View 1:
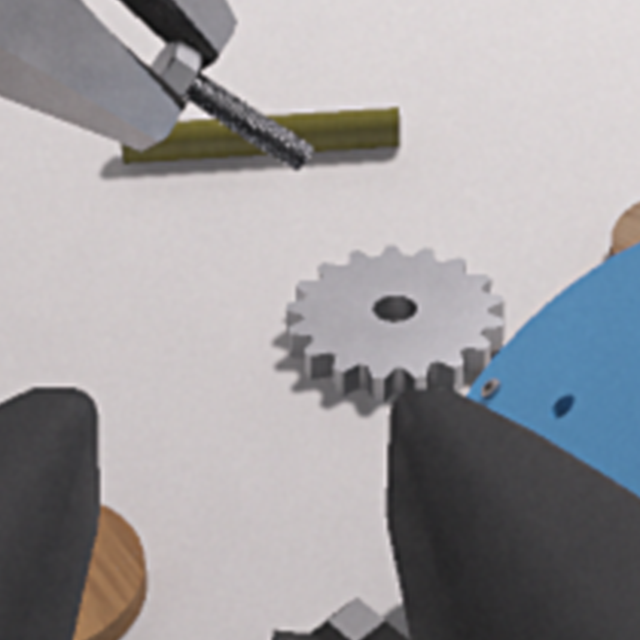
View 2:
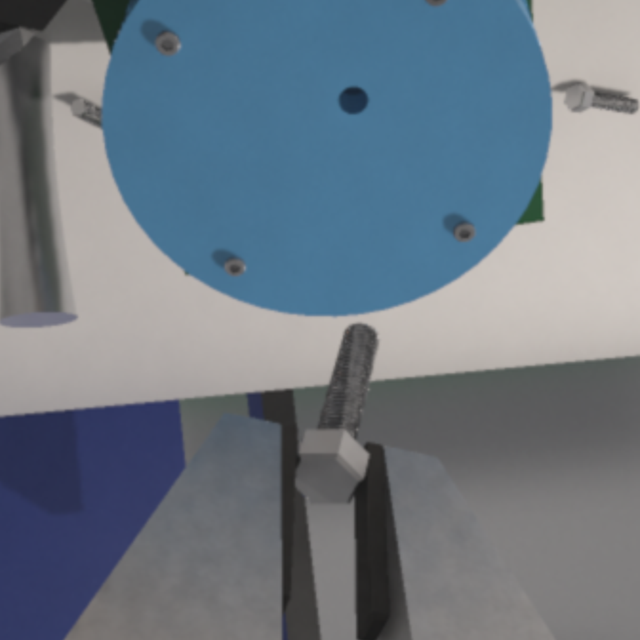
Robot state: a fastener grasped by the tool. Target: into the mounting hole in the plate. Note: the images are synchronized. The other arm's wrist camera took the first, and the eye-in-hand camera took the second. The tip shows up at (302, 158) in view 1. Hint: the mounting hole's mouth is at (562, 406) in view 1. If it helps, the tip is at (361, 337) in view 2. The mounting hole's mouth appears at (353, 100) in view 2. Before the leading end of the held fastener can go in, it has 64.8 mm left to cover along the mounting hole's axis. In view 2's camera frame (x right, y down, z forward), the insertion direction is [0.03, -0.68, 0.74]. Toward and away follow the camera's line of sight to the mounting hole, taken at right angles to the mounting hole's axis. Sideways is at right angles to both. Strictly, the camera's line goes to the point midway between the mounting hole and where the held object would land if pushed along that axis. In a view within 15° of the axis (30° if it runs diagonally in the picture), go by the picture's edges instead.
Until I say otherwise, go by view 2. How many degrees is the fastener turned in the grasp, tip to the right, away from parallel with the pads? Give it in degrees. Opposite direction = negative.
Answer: 10

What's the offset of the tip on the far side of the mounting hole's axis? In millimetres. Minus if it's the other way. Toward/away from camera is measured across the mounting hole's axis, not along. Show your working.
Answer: View 2: tip at (361, 337), mounting hole at (353, 100)
View 1: tip at (302, 158), mounting hole at (562, 406)
Let g be the gap along the axis, d the offset away from view 2's camera, and s the offset to the right in view 2
s ≈ 0.5 mm
In view 2 it looks 30.2 mm out along the axis: 0.46 g + 0.89 d = 30.2
In view 1 it looks 55.9 mm out along the axis: 0.86 g - 0.3 d + 0.4 s = 55.9
Solving: g = 64.9 mm, d = 0.4 mm
=> 0.4

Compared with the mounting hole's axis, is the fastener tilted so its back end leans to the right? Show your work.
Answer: Tip at (361, 337)
20 mm back along its center line: (335, 436)
If it were straight, that would be at (364, 445)
The difference has a component of 28.2 px to the left
At about 8.48 px/mm, that's 28.2 / 8.48 = 3.3 mm
Its back end leans asin(3.3 / 20) = 9° that way, so its tip points to the right
=> No

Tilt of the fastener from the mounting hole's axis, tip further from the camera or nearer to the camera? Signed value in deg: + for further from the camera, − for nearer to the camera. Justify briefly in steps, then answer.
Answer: Tip at (361, 337)
20 mm back along its center line: (335, 436)
If it were straight, that would be at (364, 445)
The difference has a component of 7.4 px nearer to the camera
At about 5.96 px/mm, that's 7.4 / 5.96 = 1.2 mm
Its back end leans asin(1.2 / 20) = 3° that way, so its tip points further from the camera
=> 3
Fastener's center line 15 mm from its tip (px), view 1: (227, 108)
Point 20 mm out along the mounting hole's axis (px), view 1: (486, 336)
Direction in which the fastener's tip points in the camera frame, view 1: [0.76, 0.46, 0.46]
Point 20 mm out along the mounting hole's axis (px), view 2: (354, 158)
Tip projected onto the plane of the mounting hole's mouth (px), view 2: (356, 103)
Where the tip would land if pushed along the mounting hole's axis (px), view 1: (565, 402)

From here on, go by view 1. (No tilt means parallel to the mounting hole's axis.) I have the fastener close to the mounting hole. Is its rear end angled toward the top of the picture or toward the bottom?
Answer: Bottom

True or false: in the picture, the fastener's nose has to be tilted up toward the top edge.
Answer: False
